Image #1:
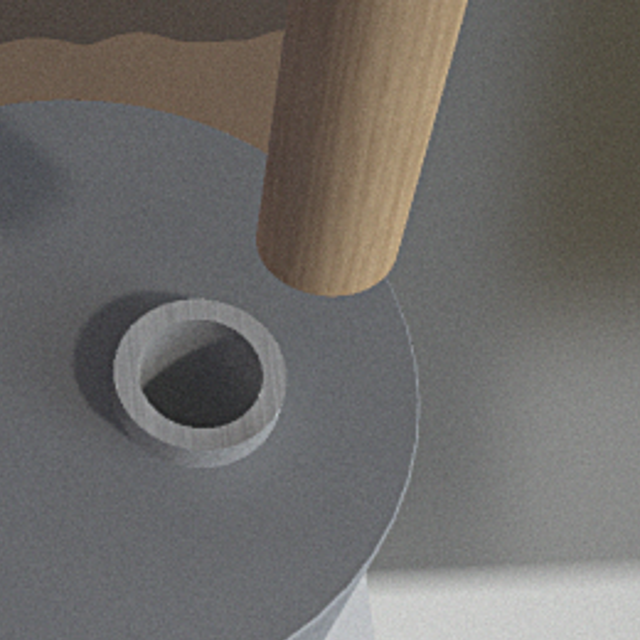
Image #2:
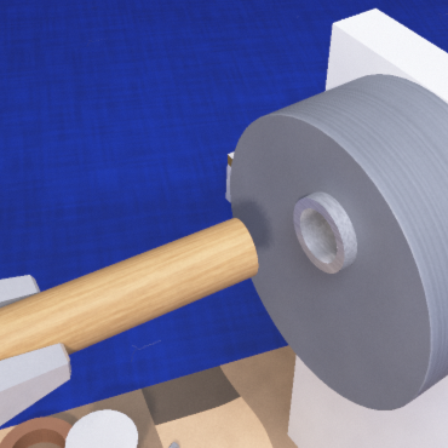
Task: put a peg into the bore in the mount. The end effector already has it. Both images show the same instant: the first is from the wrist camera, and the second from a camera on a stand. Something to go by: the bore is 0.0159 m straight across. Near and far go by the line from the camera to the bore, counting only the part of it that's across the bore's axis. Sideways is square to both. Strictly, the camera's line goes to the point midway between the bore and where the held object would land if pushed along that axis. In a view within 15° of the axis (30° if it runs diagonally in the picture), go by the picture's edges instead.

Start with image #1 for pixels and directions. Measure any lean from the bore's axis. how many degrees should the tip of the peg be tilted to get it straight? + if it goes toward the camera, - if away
-6°
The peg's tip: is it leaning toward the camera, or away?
toward
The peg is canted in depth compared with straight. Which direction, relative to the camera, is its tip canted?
Toward the camera
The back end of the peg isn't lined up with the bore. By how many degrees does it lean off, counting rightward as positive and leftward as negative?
-4°
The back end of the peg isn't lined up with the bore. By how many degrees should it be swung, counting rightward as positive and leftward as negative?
+4°
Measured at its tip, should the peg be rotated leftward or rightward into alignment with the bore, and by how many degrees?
Leftward, 4°
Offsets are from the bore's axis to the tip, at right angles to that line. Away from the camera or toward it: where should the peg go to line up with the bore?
Toward it
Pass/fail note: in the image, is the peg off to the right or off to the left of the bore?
Off to the right
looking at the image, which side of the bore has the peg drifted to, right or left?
right
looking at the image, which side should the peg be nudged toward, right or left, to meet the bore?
left
